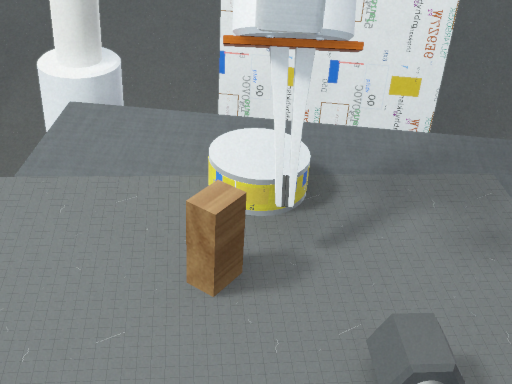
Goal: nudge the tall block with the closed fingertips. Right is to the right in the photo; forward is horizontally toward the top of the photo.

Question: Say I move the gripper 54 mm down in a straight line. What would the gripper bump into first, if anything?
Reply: The table
